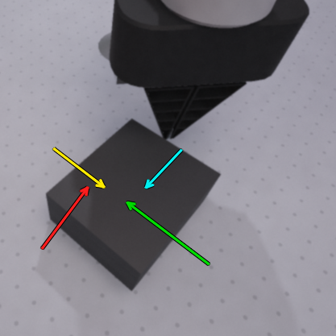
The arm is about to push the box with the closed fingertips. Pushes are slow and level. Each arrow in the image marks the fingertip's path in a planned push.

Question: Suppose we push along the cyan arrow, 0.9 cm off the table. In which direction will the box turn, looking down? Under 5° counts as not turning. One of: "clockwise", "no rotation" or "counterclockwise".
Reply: no rotation
